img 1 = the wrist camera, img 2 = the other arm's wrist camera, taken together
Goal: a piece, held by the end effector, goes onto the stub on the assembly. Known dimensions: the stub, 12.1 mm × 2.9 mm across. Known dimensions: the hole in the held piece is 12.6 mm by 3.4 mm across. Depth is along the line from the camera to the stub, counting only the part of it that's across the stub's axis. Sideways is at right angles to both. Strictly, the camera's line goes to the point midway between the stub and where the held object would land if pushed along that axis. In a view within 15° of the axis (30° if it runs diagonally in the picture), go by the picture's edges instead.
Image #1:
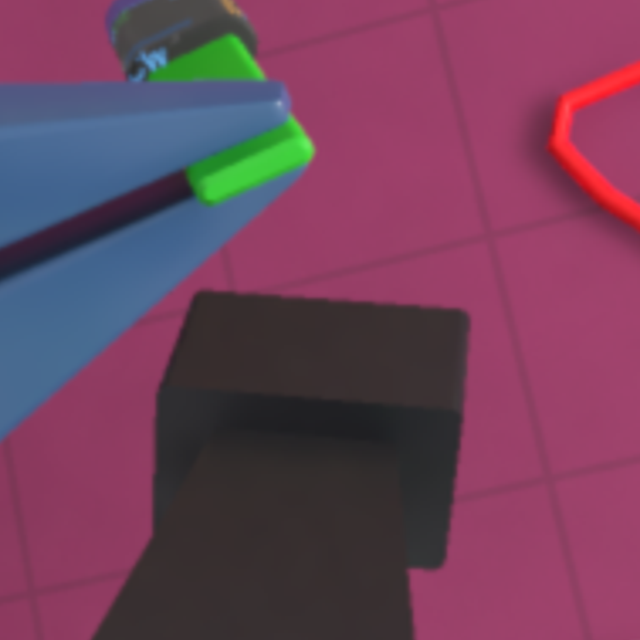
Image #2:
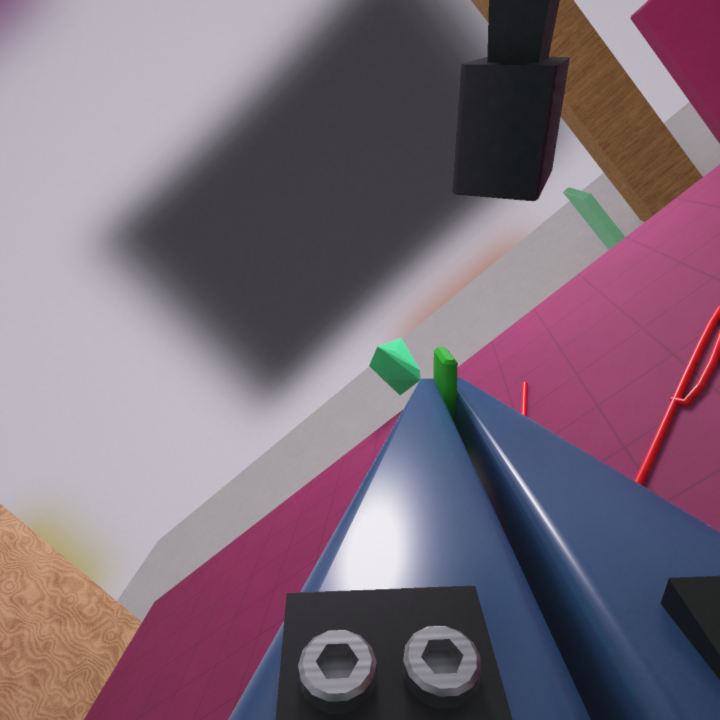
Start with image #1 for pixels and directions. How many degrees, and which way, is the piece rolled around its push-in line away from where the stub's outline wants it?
24° clockwise.

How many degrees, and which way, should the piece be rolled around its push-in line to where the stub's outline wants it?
24° counterclockwise.

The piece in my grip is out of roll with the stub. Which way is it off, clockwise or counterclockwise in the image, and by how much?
Clockwise, by 24°.

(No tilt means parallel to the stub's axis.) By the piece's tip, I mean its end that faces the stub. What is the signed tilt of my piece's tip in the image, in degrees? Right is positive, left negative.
15°

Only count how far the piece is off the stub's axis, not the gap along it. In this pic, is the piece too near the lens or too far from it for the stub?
Too far
